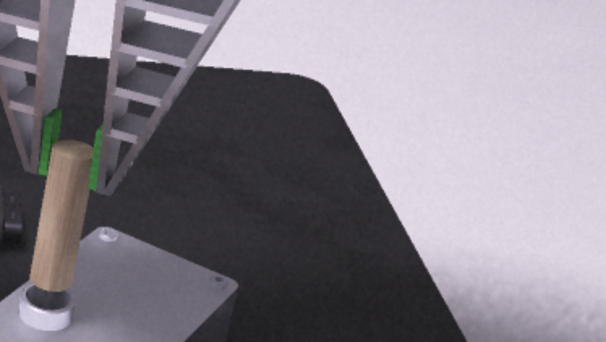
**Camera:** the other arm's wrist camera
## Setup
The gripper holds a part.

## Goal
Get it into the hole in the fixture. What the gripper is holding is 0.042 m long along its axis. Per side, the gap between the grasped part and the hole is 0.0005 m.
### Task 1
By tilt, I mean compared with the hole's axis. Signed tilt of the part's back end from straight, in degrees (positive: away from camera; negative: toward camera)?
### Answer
+3°
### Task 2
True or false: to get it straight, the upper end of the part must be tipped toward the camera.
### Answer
True
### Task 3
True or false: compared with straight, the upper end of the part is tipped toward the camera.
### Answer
False
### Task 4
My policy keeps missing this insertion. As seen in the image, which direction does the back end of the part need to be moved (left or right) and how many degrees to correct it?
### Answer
Left, 2 degrees
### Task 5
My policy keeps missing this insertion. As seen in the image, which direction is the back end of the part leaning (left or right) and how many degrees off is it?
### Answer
Right, 2 degrees
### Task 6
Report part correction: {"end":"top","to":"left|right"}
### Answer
{"end":"top","to":"left"}
